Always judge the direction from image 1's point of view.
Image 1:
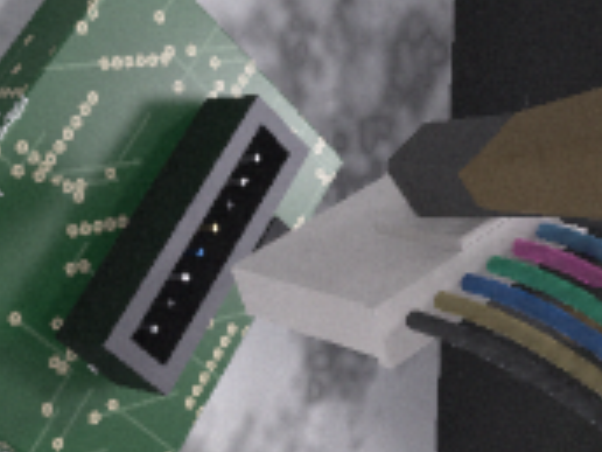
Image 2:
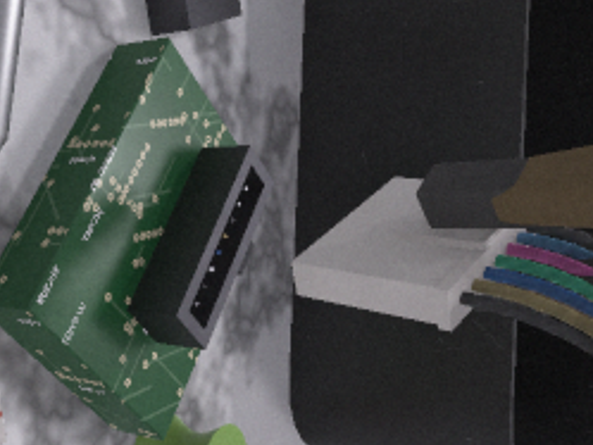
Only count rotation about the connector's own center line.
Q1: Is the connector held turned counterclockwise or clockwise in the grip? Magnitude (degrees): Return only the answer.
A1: clockwise, 14°
